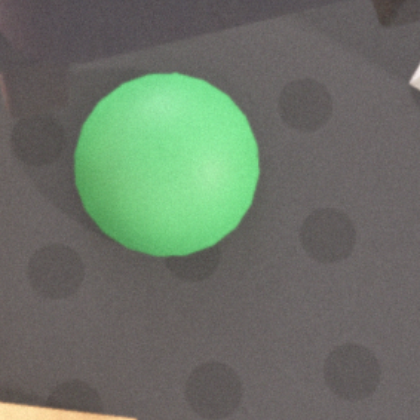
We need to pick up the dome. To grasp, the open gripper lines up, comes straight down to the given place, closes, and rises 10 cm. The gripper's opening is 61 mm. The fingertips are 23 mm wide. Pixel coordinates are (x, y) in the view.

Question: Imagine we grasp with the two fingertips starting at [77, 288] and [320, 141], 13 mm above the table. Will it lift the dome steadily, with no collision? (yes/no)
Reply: no
